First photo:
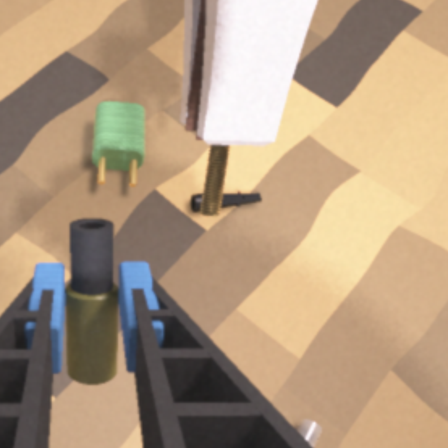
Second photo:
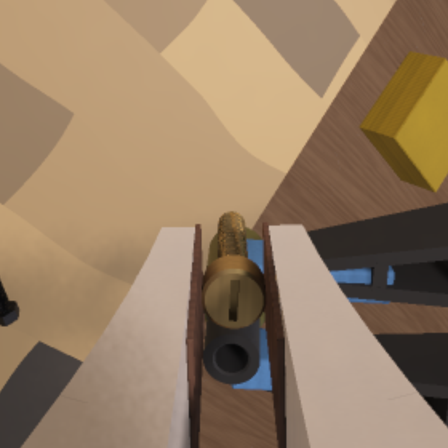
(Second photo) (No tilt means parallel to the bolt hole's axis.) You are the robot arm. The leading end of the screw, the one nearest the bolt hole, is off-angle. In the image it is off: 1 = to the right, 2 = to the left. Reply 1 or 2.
2

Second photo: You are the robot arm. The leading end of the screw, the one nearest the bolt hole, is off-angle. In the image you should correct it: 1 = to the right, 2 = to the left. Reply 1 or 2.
1

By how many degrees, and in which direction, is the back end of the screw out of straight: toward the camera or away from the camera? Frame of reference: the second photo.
3°, toward the camera

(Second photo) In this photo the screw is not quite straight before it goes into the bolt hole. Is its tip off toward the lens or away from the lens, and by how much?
Away from the lens, 3°

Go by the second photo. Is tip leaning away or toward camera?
away

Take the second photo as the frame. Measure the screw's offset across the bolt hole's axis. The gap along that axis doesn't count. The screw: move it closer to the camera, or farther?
Farther

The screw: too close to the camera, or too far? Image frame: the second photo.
Too close
